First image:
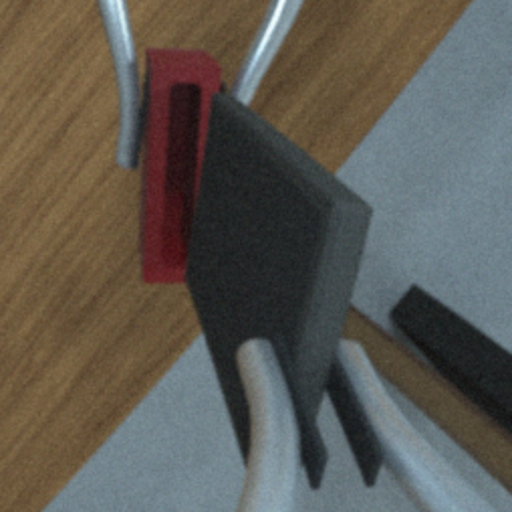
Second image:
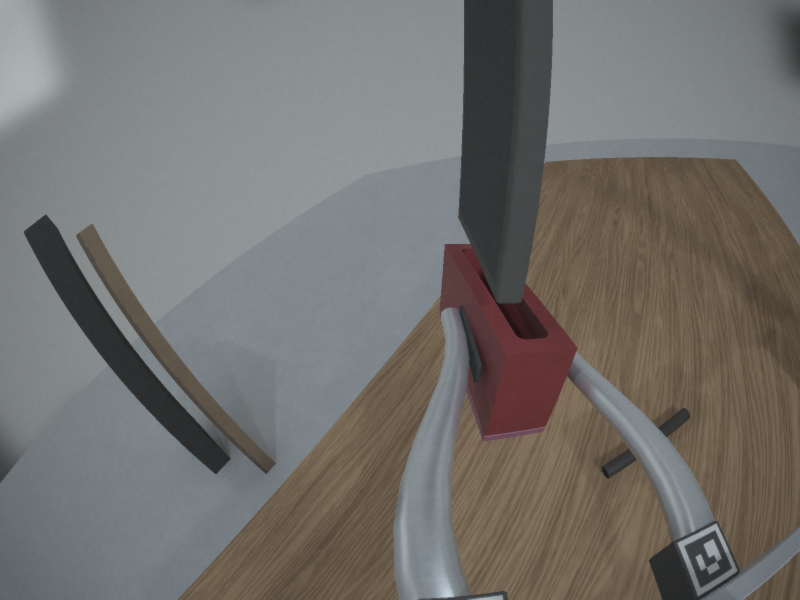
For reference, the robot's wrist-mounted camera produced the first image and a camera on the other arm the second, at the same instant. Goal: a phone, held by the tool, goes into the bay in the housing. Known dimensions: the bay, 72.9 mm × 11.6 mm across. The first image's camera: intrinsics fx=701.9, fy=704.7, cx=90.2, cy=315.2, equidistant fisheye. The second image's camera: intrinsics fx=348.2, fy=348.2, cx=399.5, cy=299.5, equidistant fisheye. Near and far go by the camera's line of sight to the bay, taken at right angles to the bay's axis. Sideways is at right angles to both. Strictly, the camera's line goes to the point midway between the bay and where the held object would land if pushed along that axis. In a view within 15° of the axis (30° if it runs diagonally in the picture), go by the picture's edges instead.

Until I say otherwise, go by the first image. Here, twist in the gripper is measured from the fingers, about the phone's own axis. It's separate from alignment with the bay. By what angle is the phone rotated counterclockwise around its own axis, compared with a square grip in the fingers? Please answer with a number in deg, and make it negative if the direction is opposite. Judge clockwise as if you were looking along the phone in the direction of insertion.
-5

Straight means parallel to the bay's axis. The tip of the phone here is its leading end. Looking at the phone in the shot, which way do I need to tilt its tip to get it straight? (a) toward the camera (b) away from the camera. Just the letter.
a

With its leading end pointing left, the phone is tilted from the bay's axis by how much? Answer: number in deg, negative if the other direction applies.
3

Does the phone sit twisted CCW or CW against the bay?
It sits twisted 5° CW.

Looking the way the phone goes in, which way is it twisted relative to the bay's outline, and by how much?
Clockwise, 5°
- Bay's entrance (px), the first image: [180, 179]
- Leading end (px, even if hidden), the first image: [208, 189]
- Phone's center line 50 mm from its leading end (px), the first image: [237, 239]
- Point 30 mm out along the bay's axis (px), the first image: [189, 208]
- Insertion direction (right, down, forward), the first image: [0.02, -0.50, 0.87]
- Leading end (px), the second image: [483, 253]
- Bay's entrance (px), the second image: [497, 283]
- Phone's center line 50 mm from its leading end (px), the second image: [494, 113]
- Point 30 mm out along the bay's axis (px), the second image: [508, 209]
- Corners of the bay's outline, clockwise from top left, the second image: [460, 248], [483, 248], [551, 337], [518, 340]
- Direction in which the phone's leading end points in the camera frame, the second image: [0.01, 0.83, 0.55]
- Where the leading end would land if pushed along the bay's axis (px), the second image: [478, 285]
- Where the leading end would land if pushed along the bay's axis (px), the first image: [203, 176]

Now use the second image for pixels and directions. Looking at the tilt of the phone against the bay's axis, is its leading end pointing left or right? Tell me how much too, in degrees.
Right, 1°

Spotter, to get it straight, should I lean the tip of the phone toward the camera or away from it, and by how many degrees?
Toward the camera, 3°

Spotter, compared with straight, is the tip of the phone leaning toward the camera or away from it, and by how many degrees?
Away from the camera, 3°
